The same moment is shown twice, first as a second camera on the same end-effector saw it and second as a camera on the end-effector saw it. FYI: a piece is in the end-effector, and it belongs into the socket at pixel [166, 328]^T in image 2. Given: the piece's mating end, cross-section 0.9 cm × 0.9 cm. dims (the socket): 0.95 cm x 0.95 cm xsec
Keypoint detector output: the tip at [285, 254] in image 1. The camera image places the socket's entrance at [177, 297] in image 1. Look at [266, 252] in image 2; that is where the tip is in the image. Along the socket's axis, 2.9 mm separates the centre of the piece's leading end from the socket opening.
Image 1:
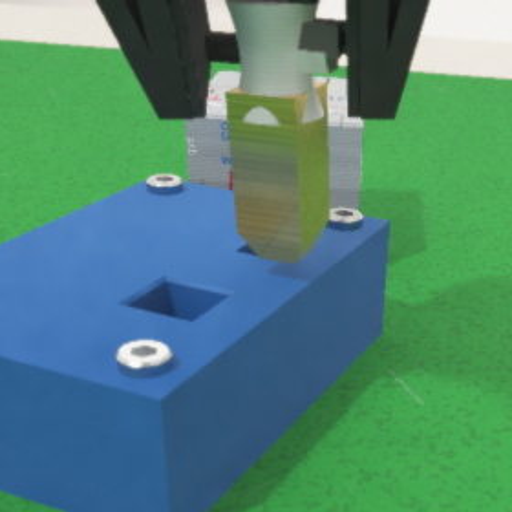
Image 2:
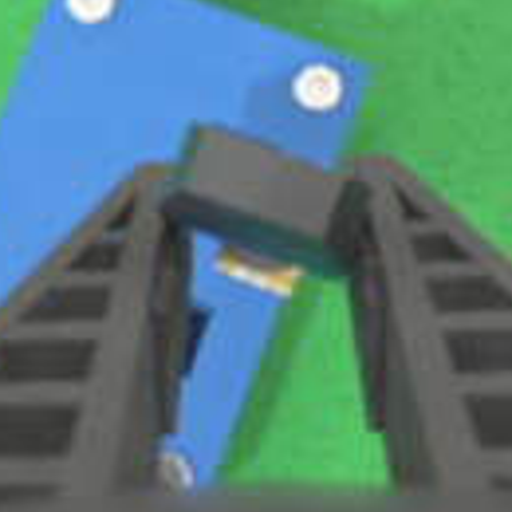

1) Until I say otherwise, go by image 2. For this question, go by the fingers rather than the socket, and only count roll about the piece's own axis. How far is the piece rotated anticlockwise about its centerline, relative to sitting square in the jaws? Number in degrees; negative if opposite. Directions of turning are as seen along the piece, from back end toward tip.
-22
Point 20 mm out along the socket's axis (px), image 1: [167, 130]
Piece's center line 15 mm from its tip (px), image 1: [279, 136]
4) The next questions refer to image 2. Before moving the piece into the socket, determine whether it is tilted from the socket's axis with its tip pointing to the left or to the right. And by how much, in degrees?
Right, 3°
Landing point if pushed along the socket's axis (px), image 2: [265, 255]
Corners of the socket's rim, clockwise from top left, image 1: [123, 303], [166, 277], [230, 292], [190, 319]
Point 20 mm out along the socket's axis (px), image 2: [162, 316]
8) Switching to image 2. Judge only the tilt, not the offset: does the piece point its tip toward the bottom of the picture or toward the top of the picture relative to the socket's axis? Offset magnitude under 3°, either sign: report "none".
none
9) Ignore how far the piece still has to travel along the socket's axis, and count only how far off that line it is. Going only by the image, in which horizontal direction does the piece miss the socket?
Rightward
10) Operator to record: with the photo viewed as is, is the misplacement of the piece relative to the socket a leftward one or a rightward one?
Rightward
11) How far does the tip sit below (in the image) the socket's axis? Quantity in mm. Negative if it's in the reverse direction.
-9.4
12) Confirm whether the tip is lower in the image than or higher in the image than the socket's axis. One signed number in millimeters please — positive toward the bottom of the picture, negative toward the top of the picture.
-9.4
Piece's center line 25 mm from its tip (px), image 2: [265, 229]
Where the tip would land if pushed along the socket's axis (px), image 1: [285, 275]
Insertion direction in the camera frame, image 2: [0.00, 0.11, 0.99]
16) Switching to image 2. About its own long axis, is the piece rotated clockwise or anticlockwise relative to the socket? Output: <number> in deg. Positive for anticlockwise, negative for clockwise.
+1
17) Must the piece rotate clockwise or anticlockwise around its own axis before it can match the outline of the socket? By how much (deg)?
Clockwise, 1°
